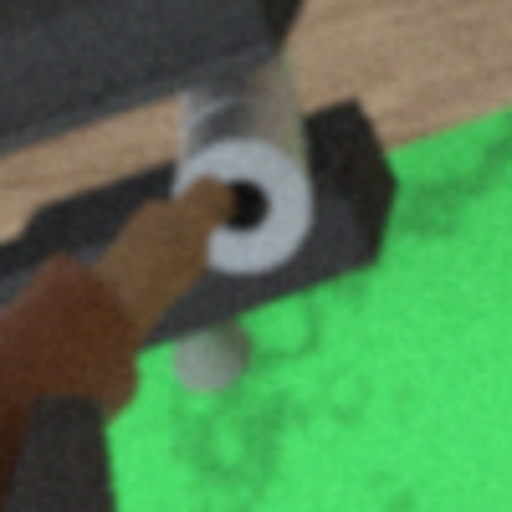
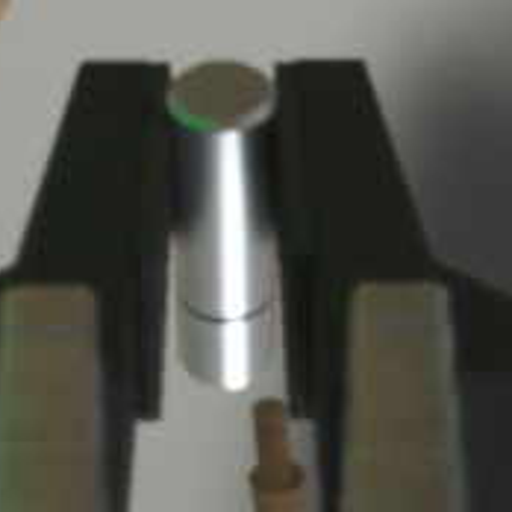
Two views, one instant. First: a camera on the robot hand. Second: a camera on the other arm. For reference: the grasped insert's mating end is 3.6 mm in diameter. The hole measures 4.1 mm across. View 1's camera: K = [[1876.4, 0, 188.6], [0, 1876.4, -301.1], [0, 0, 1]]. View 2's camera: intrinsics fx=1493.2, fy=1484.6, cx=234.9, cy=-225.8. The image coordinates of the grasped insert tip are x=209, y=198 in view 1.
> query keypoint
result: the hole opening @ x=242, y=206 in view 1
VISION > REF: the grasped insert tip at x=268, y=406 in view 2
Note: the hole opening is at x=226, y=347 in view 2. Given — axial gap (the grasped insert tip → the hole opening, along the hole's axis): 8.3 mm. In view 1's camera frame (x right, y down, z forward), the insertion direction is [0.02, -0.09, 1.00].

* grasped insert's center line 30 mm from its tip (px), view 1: x=24, y=404
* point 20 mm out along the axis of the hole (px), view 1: x=244, y=320
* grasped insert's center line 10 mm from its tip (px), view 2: x=278, y=491
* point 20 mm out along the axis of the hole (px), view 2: x=228, y=475
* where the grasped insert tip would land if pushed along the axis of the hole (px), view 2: x=268, y=351
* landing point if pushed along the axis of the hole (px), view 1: x=211, y=158
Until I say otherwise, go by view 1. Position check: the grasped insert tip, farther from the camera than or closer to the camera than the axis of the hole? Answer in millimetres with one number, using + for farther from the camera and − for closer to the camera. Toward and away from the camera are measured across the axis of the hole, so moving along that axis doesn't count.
-3.6
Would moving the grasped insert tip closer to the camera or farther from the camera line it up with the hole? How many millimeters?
farther, 3.6 mm
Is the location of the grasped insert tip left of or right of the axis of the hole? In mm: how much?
left, 2.3 mm
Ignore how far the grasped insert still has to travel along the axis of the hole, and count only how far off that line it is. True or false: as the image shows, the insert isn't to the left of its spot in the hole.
False
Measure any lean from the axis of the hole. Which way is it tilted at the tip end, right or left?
right
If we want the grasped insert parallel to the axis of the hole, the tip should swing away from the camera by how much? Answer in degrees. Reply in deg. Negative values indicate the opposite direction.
3
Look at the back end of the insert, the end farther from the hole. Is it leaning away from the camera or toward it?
Away
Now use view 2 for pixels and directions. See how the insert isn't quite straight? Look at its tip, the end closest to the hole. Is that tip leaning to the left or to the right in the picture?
Left
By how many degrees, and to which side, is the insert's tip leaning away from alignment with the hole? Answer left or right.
6 degrees, left
